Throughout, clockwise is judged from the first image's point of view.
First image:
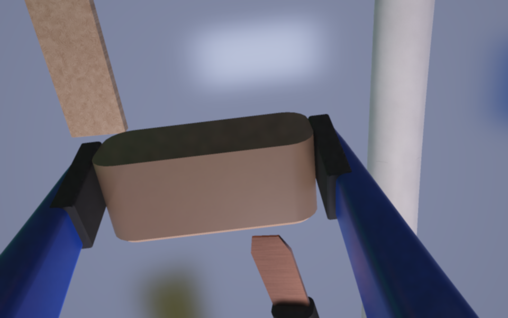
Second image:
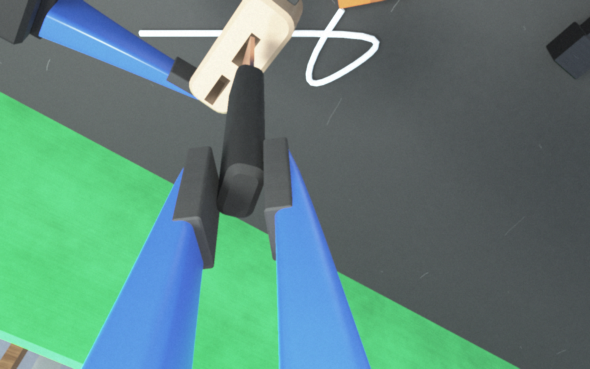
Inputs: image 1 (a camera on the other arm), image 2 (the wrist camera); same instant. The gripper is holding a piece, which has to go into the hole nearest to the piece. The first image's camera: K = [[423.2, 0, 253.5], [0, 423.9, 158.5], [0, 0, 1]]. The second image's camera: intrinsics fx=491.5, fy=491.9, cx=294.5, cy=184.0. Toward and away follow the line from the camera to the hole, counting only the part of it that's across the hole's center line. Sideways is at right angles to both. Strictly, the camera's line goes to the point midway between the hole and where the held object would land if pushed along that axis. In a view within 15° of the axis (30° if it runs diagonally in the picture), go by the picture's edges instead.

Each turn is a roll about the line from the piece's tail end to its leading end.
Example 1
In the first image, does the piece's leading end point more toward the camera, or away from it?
toward
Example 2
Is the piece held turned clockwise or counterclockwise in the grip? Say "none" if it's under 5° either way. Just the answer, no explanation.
counterclockwise
